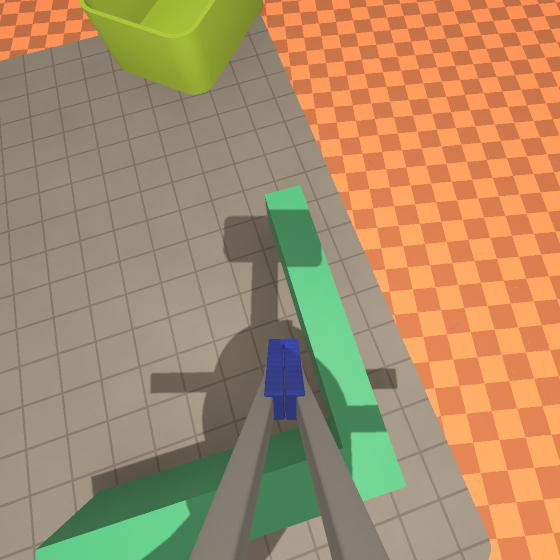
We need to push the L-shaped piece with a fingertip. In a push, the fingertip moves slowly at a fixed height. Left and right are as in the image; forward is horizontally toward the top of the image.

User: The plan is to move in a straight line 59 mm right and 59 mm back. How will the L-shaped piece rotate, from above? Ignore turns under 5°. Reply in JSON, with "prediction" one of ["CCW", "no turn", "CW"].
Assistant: {"prediction": "CW"}
